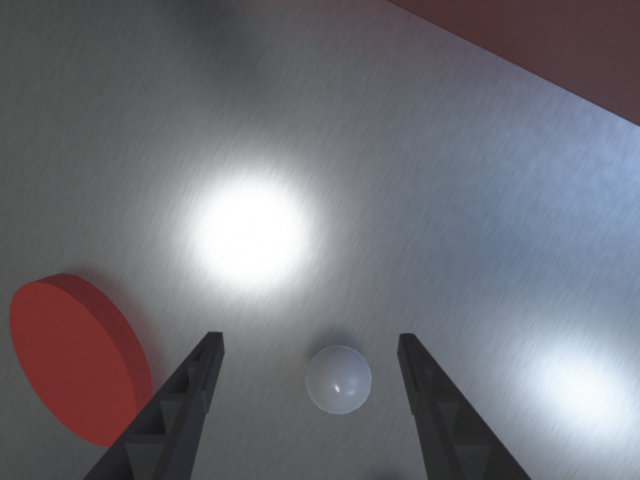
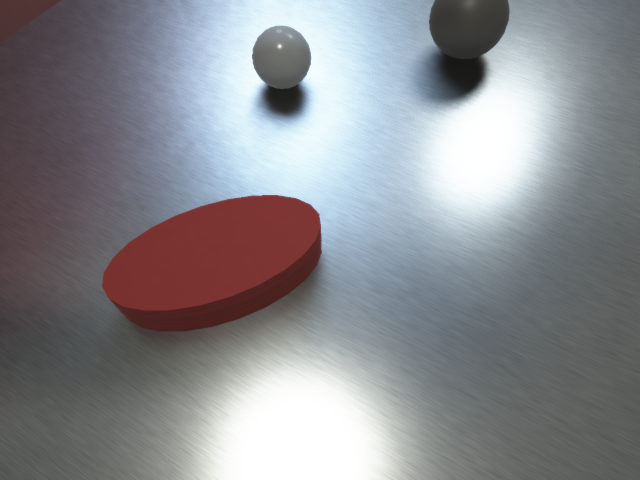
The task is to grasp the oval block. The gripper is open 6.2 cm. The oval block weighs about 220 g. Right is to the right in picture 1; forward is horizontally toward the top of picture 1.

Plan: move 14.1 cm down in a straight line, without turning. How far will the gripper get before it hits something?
All the way
